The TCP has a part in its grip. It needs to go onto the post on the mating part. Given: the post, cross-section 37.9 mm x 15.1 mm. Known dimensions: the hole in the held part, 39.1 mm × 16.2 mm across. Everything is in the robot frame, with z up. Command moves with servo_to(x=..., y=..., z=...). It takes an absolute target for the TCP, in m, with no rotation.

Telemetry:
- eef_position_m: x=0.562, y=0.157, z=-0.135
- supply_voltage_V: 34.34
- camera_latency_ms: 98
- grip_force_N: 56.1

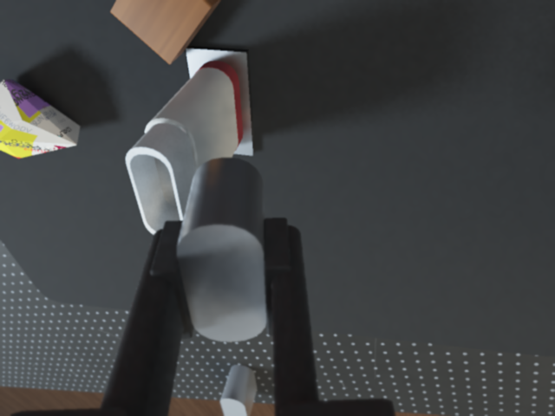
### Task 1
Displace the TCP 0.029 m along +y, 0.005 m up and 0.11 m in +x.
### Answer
servo_to(x=0.672, y=0.186, z=-0.130)

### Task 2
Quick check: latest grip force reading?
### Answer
56.1 N
